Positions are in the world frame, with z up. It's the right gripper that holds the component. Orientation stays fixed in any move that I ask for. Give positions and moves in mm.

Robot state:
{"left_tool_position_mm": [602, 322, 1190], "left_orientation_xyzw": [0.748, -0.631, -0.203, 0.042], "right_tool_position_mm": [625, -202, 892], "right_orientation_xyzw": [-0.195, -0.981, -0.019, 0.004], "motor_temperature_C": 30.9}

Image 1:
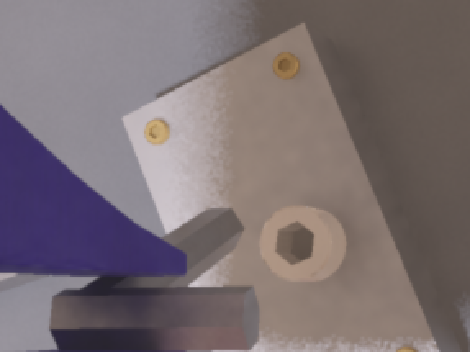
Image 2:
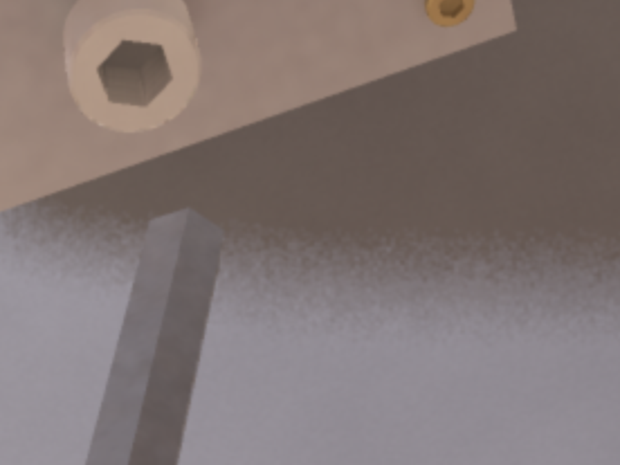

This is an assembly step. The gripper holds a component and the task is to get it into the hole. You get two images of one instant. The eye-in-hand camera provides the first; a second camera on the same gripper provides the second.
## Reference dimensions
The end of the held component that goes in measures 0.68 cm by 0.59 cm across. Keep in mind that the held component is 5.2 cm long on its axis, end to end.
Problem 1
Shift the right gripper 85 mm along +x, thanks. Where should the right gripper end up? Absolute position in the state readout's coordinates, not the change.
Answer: [710, -202, 892]
